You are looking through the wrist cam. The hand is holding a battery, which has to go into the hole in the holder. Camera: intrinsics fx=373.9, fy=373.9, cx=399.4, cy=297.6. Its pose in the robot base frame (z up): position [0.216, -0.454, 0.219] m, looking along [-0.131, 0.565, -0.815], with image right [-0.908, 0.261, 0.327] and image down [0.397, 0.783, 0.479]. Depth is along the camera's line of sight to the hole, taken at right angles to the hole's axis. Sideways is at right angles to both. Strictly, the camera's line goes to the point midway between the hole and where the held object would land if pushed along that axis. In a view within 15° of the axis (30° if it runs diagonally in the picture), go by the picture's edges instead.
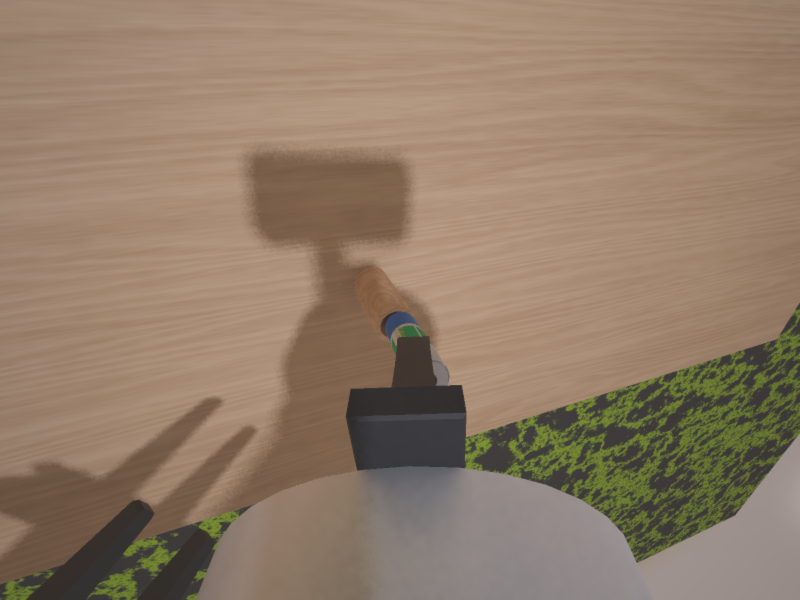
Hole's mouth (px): (395, 324)
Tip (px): (400, 326)
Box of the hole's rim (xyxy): [380, 311, 410, 337]
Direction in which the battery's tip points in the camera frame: [-0.18, -0.28, 0.94]
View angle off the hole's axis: 39°
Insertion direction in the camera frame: [-0.33, -0.48, 0.81]
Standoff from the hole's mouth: 9.4 mm
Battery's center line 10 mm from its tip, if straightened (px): (408, 339)
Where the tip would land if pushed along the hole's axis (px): (394, 315)

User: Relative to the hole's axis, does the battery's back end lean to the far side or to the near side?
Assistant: Near side

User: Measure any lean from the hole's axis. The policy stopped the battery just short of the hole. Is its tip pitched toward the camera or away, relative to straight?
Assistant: Its tip is pitched away from the camera.

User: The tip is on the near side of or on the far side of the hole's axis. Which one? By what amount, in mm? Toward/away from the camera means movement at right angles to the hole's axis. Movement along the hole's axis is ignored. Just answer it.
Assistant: 5.1 mm to the near side

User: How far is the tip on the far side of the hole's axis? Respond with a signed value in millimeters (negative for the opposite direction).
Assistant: -5.1

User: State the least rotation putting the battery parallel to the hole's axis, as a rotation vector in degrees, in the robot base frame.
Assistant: [-16, -4, 0]

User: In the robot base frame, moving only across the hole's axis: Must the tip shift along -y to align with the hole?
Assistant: No

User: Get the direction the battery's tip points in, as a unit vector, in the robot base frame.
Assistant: [-0.07, 0.27, -0.96]

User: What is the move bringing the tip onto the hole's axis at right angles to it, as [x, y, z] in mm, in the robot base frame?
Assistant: [0.9, 5.3, 0.0]
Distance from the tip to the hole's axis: 5.4 mm
